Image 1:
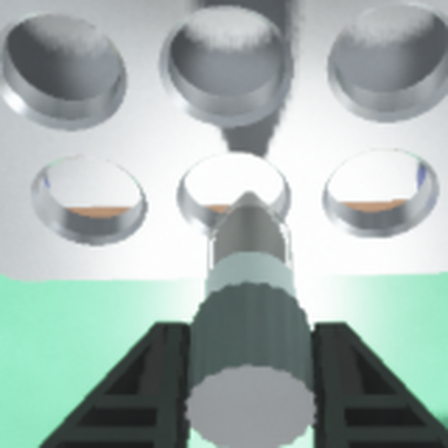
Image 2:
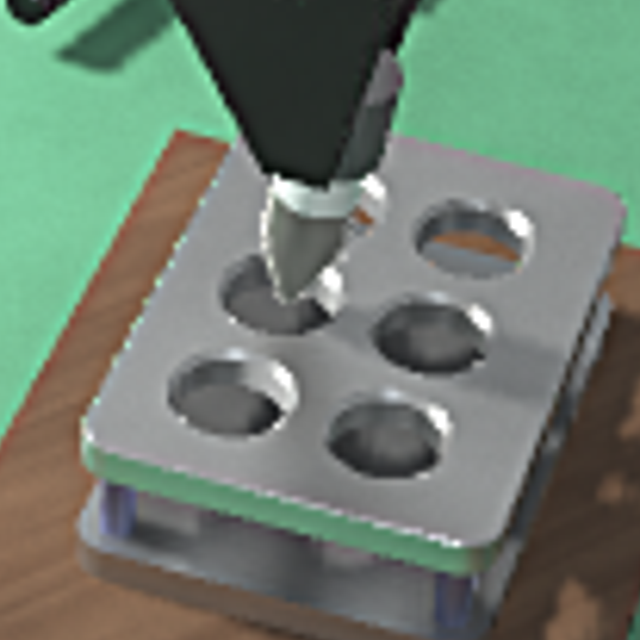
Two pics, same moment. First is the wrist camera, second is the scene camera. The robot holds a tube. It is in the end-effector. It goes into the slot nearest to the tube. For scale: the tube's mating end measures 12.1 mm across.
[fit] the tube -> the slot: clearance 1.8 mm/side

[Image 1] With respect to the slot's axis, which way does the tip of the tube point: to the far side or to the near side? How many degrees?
7 degrees to the far side
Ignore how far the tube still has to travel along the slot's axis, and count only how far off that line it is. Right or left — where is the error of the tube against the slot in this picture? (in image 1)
Right
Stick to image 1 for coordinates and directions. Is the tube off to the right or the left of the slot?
It's off to the right.
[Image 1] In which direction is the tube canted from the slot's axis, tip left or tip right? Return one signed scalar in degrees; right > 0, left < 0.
0
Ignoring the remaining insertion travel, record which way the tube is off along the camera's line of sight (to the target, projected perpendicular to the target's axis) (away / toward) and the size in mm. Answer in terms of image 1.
Toward, 2 mm
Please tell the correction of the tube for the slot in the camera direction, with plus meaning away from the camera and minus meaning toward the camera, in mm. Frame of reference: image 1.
+2 mm
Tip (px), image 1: (249,198)
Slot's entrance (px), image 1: (234,200)
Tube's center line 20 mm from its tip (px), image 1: (250,282)
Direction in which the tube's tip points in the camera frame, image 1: [-0.01, -0.71, 0.71]
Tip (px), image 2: (288,297)
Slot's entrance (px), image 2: (281,293)
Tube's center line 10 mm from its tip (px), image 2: (301,246)
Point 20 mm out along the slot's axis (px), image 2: (291,184)
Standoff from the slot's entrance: 2 mm
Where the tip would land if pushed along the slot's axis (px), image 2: (287,306)
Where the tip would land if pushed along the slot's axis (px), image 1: (249,190)
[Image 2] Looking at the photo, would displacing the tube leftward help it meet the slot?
Yes
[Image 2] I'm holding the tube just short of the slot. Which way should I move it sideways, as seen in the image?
Left.
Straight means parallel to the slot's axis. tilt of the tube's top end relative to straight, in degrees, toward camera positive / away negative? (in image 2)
+2°
